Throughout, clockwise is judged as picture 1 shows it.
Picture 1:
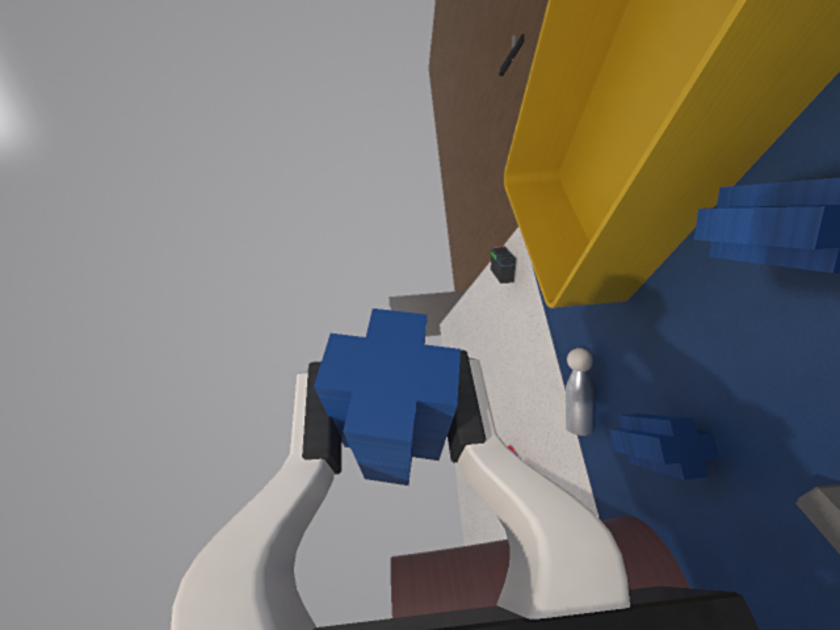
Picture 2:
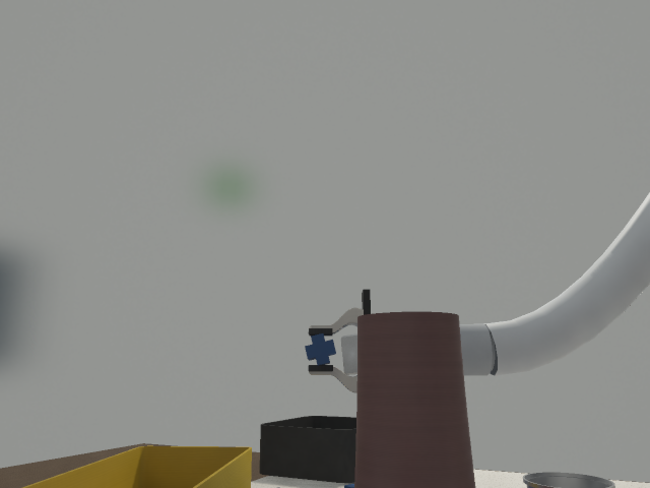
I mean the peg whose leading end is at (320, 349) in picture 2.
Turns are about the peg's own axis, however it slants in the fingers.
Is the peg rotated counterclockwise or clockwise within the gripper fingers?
Clockwise
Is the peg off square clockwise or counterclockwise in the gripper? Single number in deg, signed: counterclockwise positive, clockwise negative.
-13
